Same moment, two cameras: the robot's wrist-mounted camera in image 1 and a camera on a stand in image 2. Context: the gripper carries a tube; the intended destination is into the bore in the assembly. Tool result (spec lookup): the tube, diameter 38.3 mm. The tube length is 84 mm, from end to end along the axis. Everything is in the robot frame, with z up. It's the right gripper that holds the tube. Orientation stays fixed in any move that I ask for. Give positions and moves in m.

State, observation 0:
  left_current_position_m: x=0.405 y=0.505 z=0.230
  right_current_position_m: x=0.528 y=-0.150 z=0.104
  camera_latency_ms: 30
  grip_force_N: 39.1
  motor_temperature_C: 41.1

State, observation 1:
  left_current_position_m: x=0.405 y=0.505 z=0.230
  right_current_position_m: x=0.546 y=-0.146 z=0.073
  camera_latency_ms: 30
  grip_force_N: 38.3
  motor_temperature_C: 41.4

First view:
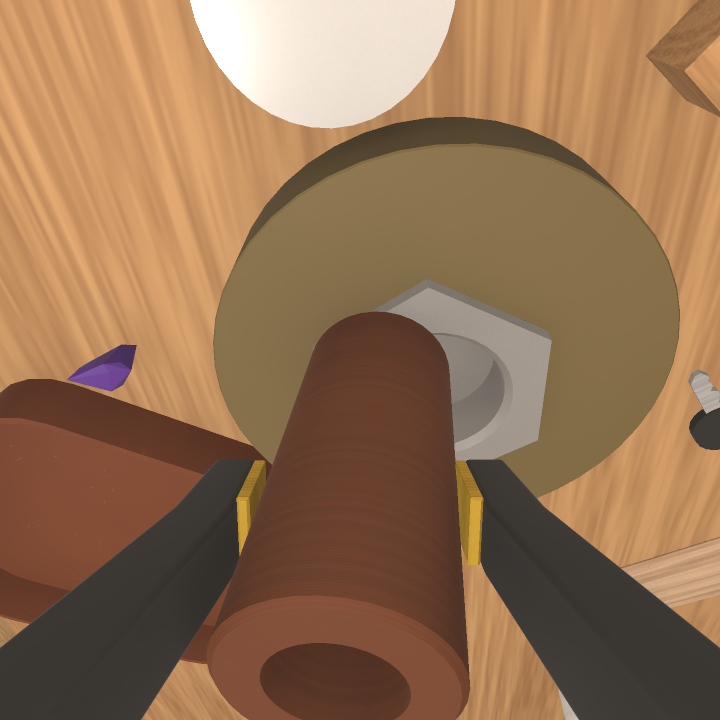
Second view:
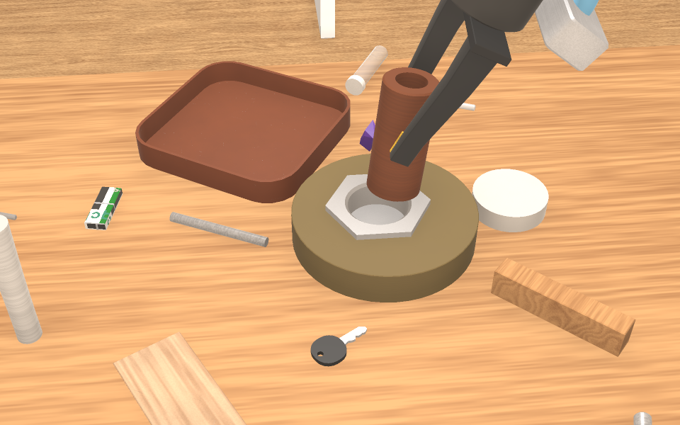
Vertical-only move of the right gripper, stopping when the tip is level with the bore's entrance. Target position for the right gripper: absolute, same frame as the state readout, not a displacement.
x=0.546 y=-0.146 z=0.070
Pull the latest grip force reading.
38.3 N
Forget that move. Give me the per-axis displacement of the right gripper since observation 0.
x=0.018 y=0.004 z=-0.031
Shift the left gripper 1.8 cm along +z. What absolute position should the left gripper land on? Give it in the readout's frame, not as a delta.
x=0.405 y=0.505 z=0.248
